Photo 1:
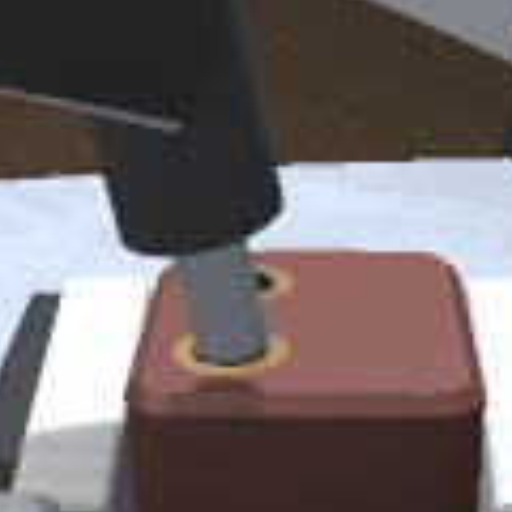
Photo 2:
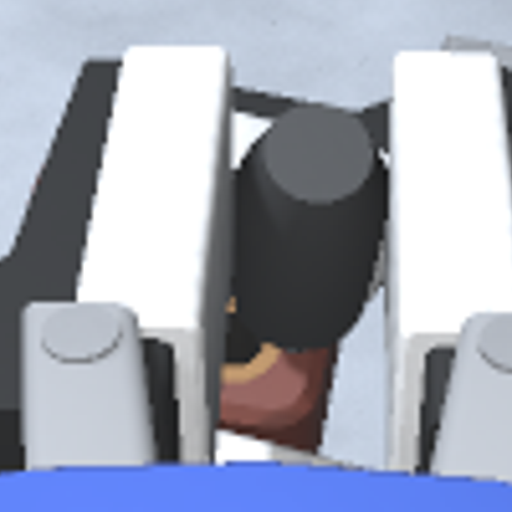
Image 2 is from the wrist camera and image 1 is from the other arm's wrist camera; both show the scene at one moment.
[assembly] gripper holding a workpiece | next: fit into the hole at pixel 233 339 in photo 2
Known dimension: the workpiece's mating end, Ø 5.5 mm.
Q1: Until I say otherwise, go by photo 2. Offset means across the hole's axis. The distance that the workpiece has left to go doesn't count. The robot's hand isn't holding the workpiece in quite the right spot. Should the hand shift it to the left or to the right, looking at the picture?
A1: It should shift it to the left.

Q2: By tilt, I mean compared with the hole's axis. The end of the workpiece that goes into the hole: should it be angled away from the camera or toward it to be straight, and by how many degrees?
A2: Toward the camera, 11.3°

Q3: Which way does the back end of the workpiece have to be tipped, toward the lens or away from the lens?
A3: Away from the lens

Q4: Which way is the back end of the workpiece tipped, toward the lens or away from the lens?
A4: Toward the lens

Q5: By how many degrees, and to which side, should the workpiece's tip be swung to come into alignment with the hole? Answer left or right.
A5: 2.4 degrees, right
